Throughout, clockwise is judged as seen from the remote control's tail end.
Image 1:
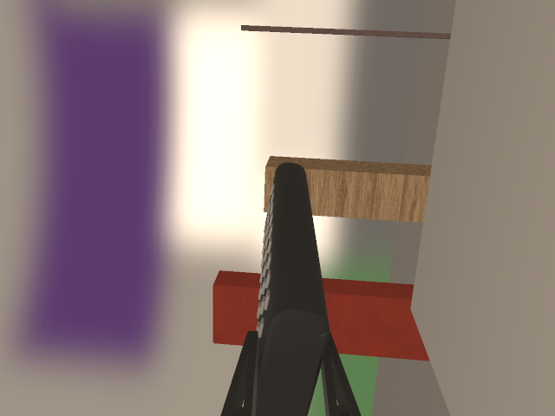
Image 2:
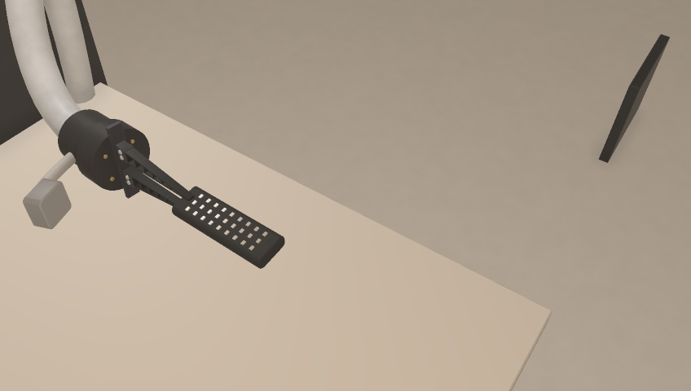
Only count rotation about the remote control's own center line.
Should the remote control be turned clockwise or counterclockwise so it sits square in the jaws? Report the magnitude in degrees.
counterclockwise, 12°

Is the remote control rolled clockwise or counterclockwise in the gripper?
clockwise
